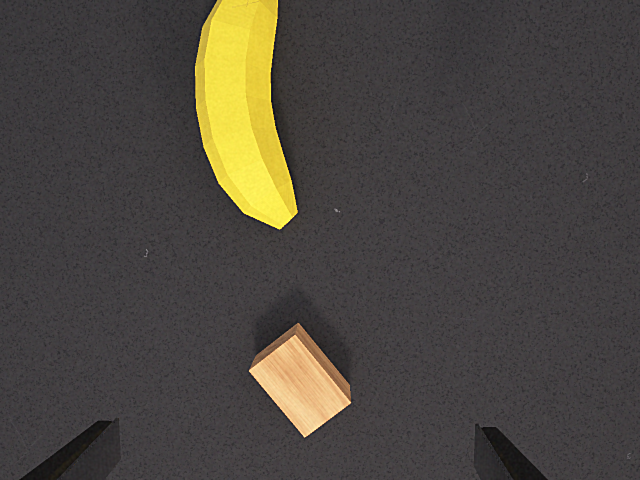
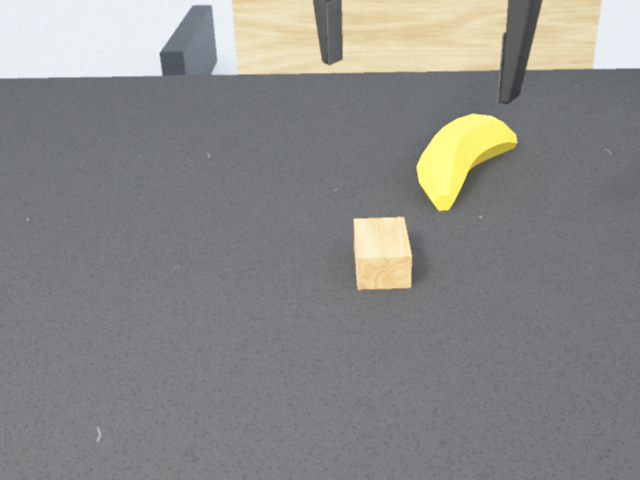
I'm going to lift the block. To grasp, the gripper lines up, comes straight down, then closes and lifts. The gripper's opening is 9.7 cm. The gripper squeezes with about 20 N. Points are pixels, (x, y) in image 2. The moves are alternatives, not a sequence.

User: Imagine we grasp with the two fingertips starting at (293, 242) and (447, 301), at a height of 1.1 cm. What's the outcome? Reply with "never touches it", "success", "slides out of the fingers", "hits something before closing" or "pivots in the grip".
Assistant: slides out of the fingers

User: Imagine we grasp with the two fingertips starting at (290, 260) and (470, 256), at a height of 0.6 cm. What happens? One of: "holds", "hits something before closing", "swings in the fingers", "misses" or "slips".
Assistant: holds

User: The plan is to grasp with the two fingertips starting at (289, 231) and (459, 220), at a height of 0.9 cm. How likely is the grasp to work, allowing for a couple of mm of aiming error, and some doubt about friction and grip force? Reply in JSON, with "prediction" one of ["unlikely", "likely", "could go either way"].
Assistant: {"prediction": "unlikely"}

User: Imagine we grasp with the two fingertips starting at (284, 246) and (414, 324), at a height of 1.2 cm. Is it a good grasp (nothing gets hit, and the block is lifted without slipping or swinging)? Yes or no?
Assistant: No

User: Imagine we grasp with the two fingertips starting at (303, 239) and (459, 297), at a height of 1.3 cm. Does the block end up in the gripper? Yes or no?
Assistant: No

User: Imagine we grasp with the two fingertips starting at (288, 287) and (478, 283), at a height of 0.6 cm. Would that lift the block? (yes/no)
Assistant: no

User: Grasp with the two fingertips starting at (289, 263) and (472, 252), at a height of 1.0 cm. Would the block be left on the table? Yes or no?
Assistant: No

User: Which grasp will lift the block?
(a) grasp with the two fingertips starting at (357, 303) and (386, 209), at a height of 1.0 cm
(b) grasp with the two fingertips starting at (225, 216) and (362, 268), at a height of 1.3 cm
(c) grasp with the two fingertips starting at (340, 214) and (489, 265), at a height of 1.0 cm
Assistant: (a)

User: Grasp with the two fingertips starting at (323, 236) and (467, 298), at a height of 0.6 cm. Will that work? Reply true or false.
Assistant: true

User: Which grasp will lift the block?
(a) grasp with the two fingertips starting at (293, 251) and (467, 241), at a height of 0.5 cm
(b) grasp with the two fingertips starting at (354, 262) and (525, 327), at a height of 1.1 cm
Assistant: (a)
